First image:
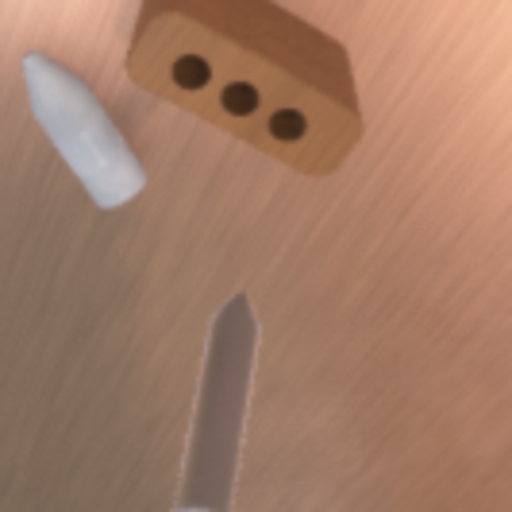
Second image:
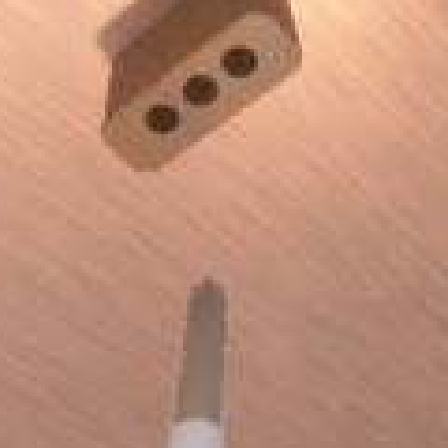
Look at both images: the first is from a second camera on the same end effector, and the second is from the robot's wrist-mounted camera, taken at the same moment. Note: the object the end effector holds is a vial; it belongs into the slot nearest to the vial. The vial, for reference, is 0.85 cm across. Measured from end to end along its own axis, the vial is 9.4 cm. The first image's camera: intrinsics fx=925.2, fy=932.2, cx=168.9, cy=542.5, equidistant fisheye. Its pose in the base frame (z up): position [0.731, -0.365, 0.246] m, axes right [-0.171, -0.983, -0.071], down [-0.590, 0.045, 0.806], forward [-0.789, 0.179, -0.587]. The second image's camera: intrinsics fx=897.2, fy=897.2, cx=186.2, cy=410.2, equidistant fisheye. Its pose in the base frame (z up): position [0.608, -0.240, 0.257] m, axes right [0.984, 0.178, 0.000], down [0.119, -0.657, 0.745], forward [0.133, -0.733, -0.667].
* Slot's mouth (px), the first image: (240, 98)
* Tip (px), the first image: (241, 292)
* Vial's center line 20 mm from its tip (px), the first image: (225, 380)
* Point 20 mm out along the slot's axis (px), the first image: (239, 138)
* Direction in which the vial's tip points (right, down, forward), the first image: [0.17, -0.85, 0.49]
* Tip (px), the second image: (209, 280)
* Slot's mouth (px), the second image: (200, 90)
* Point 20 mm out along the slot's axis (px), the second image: (201, 128)
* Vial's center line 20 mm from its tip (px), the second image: (204, 339)
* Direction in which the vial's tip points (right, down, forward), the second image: [0.07, -0.65, 0.76]
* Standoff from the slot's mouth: 77 mm
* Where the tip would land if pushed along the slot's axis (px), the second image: (204, 96)
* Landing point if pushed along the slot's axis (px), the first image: (245, 93)
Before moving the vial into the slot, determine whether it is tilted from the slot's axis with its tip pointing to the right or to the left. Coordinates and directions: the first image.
Right
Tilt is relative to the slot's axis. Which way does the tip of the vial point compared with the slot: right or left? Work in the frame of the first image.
Right
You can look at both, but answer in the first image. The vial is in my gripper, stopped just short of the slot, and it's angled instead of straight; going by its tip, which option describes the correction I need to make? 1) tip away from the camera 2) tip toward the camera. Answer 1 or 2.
1
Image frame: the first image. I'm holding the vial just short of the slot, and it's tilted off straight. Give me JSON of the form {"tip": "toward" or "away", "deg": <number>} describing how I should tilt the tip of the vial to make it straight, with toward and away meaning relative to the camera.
{"tip": "away", "deg": 6}
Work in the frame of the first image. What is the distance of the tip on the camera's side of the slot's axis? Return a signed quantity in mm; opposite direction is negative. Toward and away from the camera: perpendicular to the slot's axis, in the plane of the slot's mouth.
1
